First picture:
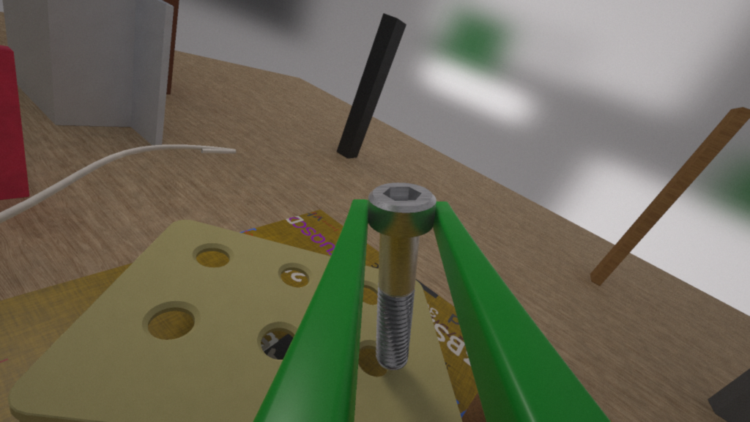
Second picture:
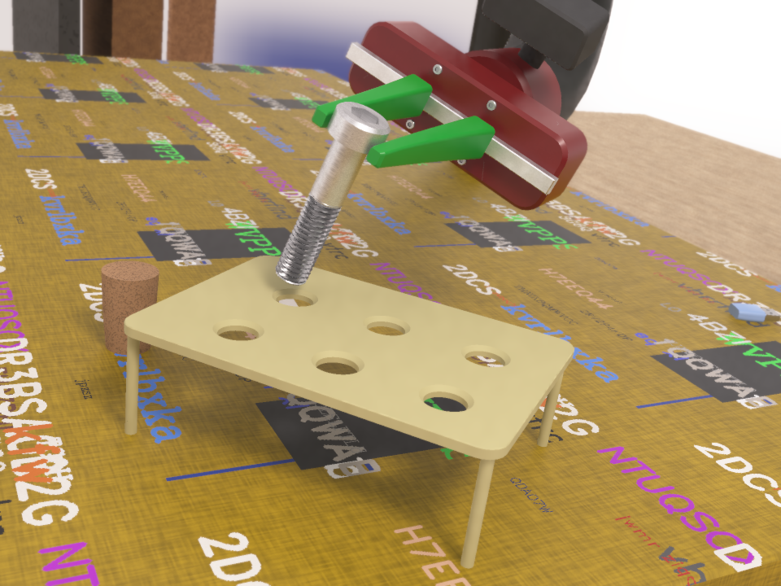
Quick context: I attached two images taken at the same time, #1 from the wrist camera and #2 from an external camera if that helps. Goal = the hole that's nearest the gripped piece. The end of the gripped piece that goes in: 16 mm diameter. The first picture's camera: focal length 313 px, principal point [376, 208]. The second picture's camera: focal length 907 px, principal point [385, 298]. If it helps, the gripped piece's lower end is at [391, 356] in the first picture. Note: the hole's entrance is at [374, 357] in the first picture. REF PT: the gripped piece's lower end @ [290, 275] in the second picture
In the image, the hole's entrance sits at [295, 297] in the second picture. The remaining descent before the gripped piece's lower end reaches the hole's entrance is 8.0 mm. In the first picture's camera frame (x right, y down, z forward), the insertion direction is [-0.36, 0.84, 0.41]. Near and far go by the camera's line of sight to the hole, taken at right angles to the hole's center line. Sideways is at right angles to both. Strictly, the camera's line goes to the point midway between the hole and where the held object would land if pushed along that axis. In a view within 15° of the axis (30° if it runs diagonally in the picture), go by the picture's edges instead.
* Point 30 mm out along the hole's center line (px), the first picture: [397, 316]
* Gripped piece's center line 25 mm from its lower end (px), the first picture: [394, 318]
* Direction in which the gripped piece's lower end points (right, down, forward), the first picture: [-0.02, 0.90, 0.44]
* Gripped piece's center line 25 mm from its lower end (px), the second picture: [310, 232]
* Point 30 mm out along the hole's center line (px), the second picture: [301, 235]
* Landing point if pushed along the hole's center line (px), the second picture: [288, 291]
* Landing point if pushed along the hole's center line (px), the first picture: [385, 367]
